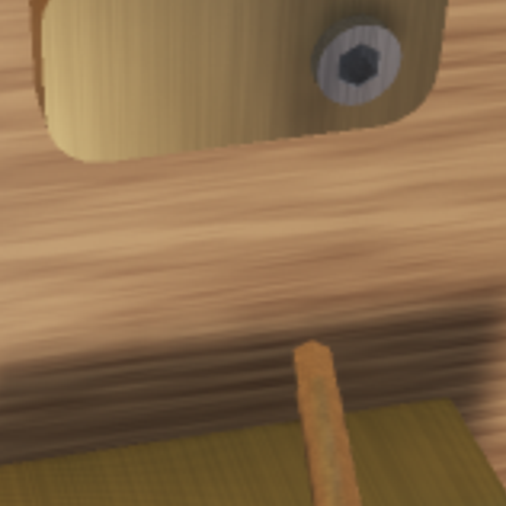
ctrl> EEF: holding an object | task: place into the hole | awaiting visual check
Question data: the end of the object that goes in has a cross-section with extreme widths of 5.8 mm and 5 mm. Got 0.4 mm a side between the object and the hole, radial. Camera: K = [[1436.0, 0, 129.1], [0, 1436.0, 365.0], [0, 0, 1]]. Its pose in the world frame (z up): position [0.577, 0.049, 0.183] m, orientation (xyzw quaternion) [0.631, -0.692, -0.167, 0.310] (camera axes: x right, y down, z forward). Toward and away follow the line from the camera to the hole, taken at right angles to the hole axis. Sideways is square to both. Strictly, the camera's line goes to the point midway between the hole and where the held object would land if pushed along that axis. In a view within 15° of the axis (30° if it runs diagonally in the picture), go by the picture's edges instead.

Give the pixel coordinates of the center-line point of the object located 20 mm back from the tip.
[324, 436]
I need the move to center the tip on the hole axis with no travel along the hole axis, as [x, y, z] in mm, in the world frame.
[31.2, -12.7, 0.0]
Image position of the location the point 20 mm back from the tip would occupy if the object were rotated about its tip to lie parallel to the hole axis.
[359, 452]
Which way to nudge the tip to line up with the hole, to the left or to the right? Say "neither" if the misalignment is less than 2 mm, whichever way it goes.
right
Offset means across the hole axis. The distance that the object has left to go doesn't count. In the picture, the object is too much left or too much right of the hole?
Too much left
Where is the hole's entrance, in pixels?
[359, 65]
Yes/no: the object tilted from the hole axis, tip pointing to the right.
yes
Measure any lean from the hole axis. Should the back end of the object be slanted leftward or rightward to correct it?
It should be slanted rightward.
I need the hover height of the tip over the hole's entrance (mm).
24.0
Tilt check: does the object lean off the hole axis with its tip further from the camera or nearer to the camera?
further
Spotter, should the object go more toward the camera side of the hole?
Yes
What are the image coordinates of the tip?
[311, 356]
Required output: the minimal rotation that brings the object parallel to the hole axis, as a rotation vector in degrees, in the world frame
[14, -9, 0]
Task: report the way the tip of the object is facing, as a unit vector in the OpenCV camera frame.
[0.02, -0.52, 0.86]
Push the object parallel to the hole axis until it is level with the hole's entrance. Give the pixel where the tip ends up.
[262, 260]
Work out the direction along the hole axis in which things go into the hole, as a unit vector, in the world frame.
[0.00, 0.00, -1.00]
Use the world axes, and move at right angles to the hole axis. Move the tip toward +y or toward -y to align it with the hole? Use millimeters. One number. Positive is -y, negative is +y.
12.7
